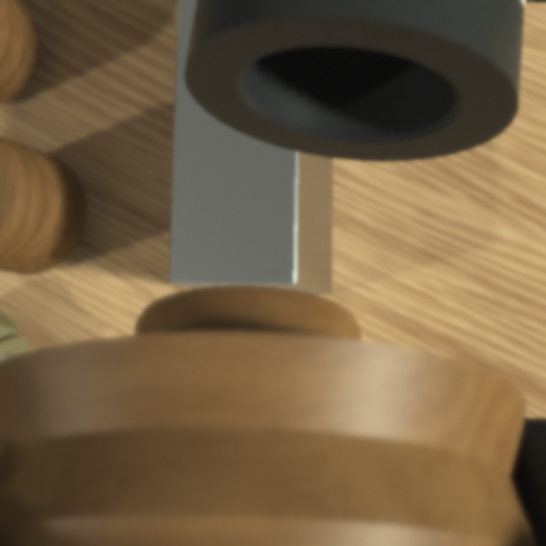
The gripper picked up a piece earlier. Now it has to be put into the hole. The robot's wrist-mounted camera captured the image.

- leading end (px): (248, 322)
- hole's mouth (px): (347, 99)
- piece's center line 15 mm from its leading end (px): (243, 493)
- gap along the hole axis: 23.0 mm
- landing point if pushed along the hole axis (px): (280, 90)
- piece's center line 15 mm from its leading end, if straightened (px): (223, 493)
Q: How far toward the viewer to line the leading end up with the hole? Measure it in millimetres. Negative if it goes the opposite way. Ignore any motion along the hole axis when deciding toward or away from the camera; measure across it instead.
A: -0.1
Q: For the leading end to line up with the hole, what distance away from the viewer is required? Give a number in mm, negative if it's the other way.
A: +0.1
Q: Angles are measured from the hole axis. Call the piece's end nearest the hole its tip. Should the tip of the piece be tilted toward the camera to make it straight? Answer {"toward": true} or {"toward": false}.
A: {"toward": true}
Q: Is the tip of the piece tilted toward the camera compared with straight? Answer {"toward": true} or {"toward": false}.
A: {"toward": false}
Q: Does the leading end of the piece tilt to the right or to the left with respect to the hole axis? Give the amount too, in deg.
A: left, 6.6 degrees
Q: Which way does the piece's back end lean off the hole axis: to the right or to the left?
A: right
